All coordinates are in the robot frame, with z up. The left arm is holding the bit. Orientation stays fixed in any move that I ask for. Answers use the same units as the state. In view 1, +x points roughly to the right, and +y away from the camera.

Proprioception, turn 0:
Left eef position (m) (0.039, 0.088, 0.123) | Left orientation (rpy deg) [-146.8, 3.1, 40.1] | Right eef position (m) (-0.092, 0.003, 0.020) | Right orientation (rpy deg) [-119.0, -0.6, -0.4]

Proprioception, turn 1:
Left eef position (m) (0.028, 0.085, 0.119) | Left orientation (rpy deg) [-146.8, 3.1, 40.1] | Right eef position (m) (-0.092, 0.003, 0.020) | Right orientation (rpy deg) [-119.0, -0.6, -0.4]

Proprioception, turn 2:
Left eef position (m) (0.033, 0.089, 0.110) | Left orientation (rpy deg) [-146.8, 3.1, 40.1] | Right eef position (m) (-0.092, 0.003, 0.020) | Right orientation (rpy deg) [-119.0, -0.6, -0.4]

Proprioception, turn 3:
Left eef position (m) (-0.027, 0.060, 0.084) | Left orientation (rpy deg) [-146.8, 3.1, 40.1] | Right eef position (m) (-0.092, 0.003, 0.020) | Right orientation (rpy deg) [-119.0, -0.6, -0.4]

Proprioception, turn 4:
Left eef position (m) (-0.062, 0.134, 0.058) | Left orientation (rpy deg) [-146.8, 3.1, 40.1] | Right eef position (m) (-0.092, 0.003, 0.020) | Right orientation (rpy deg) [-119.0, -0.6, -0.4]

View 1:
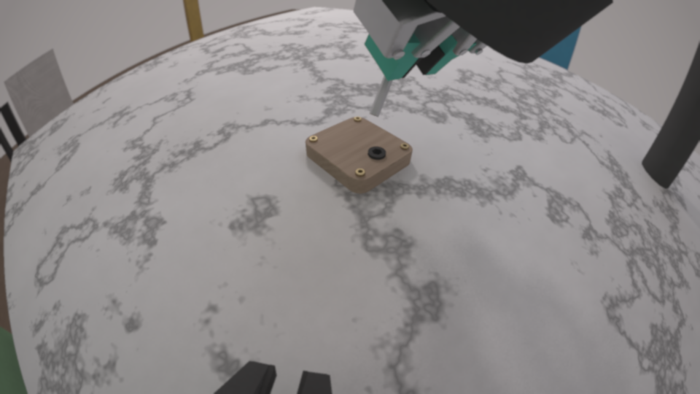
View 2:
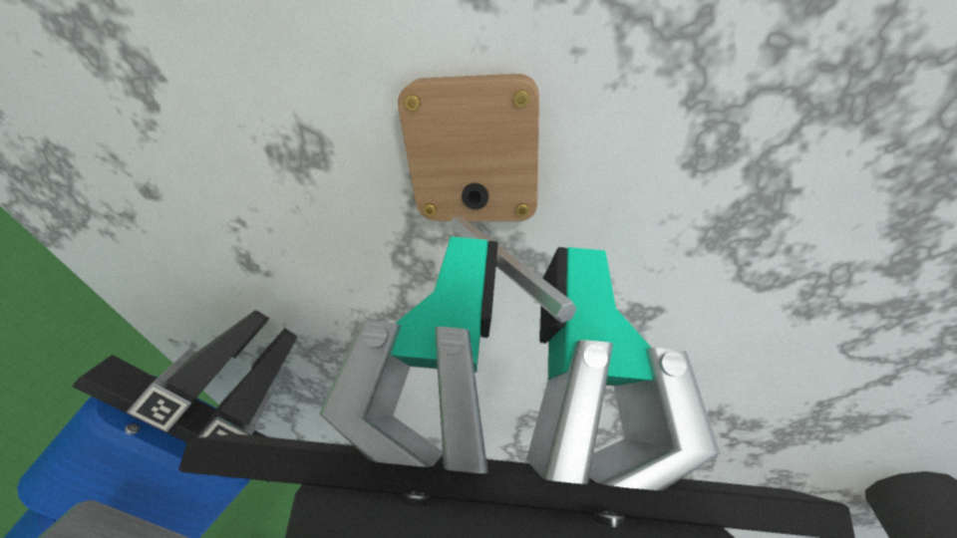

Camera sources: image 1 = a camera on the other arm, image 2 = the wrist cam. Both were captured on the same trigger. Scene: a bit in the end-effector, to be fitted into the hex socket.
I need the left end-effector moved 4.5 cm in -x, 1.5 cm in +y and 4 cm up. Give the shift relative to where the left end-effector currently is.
(-0.045, 0.015, 0.040)
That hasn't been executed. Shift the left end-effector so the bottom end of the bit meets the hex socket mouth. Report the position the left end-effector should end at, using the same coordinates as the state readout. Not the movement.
(-0.059, 0.134, 0.036)
